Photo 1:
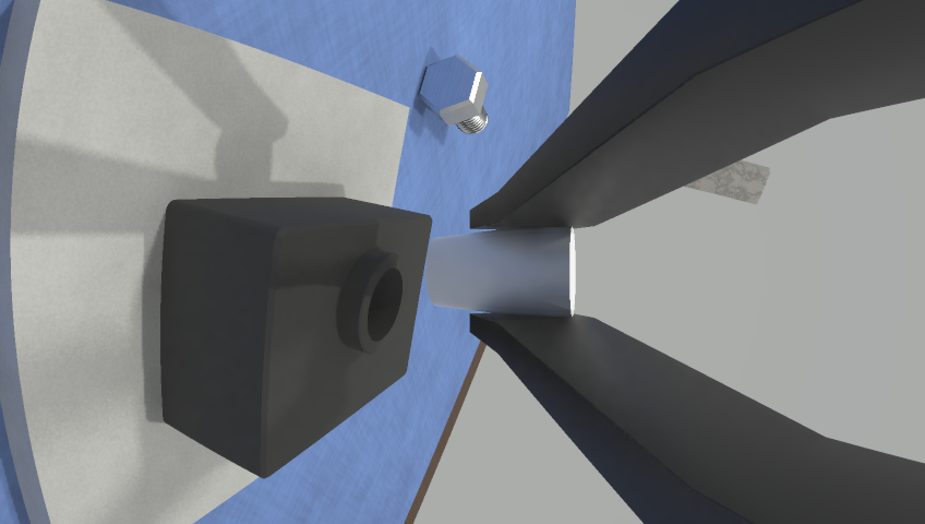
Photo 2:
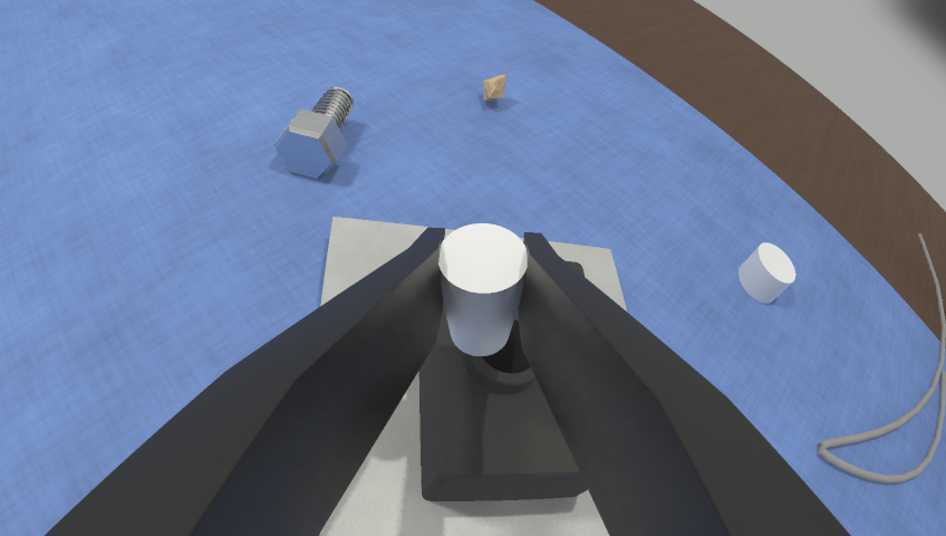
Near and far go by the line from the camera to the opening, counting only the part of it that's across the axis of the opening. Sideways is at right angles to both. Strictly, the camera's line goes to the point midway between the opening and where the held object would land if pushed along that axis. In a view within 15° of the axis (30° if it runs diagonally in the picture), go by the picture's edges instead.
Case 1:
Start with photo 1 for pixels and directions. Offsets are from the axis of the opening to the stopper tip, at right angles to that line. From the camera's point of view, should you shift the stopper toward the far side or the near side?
The far side

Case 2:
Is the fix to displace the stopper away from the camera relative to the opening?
Yes

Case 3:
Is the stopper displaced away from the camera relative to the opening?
No

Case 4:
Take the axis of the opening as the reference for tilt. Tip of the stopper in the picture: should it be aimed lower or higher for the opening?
higher

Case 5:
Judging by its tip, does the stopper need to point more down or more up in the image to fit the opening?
up

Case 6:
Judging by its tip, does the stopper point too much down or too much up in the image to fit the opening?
down

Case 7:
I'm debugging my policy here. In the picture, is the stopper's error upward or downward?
Upward

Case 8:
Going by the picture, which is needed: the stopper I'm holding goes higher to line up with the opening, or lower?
lower
